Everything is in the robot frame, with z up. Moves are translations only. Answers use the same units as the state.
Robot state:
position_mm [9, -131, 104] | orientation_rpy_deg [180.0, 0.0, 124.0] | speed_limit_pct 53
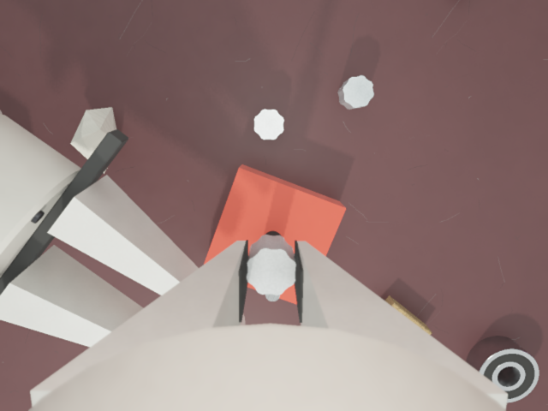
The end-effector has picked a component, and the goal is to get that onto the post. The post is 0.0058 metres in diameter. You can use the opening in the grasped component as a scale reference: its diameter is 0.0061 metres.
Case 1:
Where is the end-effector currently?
[9, -131, 104]

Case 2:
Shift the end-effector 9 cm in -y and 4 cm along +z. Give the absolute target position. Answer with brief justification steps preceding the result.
Now at [9, -131, 104]
Move by [0, -90, 40]
x: 9 + 0 = 9
y: -131 - 90 = -221
z: 104 + 40 = 144
Final answer: [9, -221, 144]
